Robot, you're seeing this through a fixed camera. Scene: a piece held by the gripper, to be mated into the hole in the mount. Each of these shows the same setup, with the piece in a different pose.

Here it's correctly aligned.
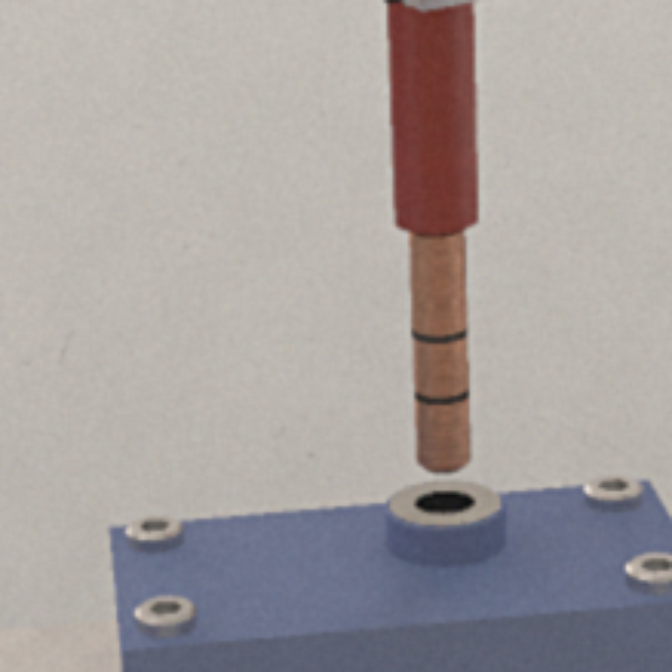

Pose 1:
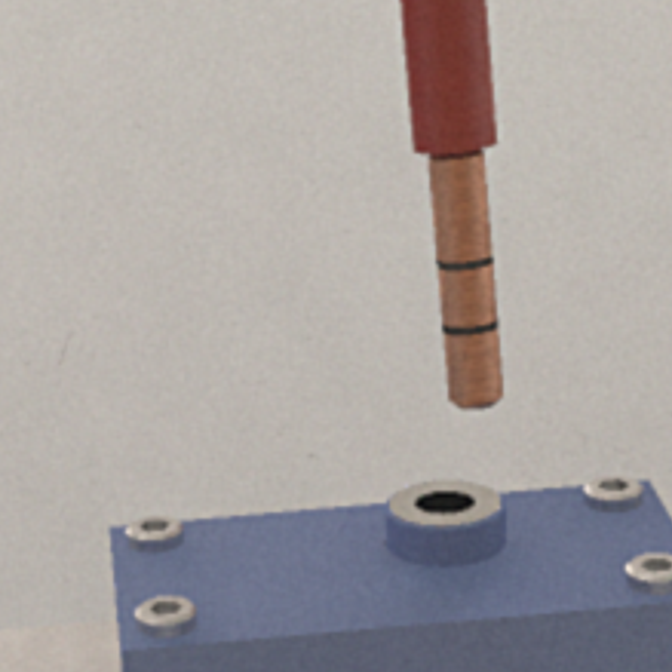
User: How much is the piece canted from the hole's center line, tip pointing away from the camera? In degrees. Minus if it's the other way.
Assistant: -7
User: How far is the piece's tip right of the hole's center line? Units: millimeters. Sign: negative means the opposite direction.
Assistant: 4.0

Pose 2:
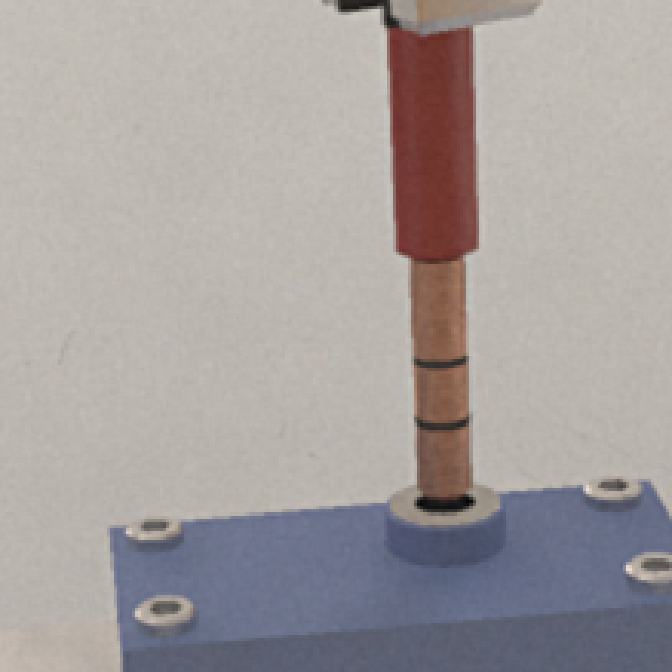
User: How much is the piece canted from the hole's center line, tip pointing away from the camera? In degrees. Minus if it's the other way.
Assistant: -2
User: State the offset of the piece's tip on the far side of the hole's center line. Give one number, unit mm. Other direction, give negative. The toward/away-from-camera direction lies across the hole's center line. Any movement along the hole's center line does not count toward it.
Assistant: 0.1
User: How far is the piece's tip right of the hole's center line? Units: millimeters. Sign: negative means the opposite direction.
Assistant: 0.1

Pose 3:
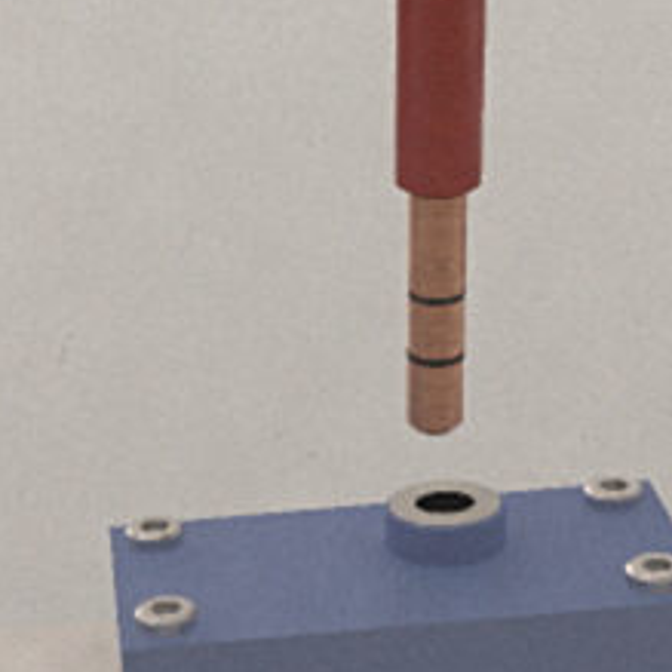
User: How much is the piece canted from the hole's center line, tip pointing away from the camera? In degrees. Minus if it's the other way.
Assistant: 5
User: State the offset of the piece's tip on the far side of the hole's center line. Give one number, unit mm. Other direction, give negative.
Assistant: -3.9
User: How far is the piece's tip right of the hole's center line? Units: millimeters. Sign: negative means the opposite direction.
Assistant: -0.9

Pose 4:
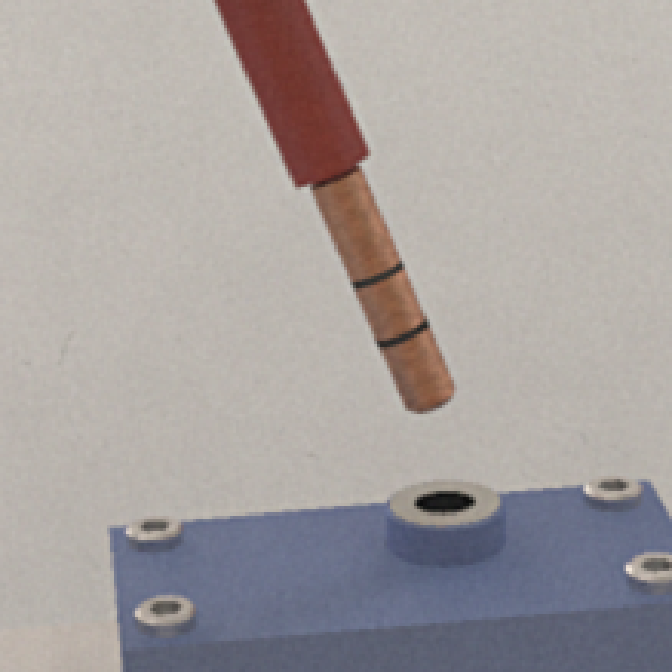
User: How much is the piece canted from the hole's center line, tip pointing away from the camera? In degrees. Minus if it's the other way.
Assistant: -7
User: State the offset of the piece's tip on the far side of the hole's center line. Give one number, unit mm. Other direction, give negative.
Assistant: 1.9
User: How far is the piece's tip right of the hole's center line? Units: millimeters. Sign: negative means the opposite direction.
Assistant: -0.9

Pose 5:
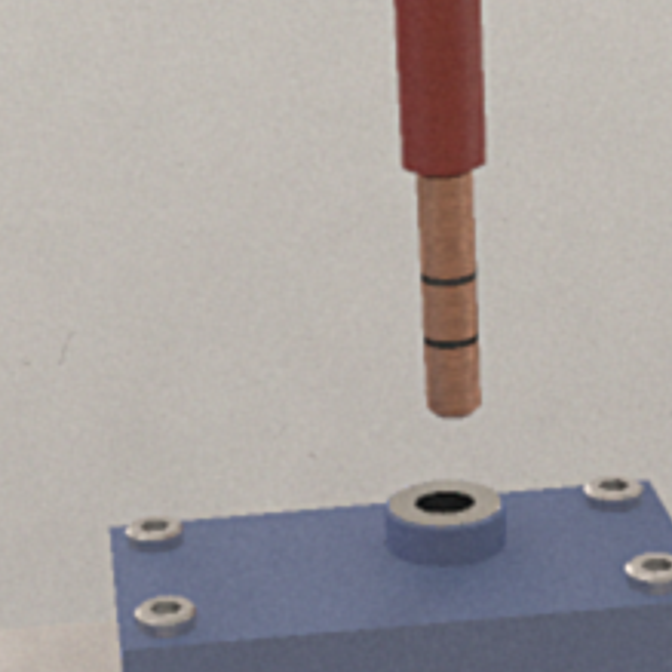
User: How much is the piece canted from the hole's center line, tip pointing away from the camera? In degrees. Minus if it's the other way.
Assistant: 0
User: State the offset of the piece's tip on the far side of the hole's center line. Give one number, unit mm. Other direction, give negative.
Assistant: 0.9
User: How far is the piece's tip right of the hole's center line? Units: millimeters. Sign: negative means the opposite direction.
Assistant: 1.4

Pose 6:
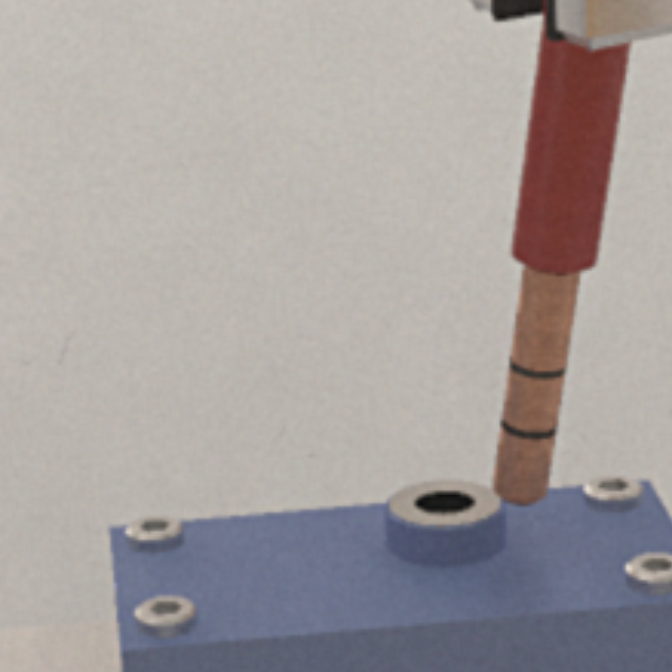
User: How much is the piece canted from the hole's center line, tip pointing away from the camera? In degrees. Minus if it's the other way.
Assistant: 4
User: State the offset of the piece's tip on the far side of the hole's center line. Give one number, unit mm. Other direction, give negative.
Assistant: -4.4
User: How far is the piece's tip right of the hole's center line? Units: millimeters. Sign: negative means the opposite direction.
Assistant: 8.5

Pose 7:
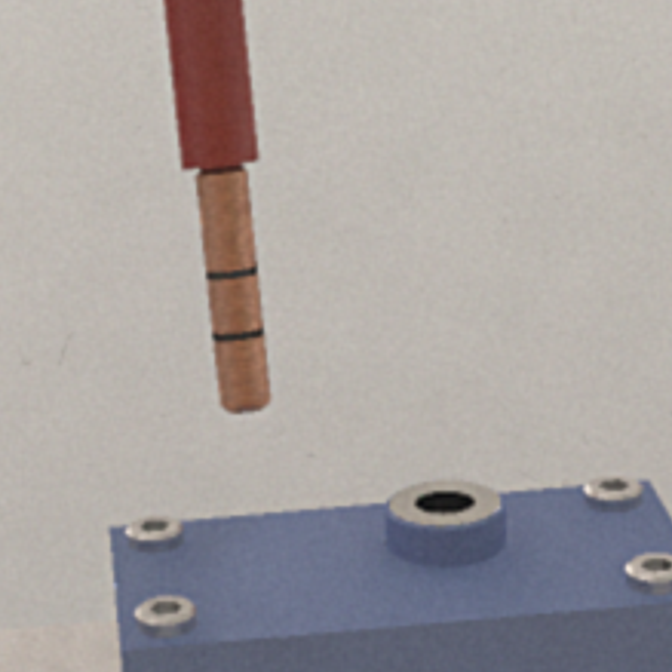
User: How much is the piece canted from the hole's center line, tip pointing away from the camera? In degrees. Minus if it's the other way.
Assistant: -13
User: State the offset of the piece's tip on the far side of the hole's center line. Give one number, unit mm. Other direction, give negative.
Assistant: 14.4
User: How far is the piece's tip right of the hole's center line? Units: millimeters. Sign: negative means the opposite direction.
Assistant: -23.1
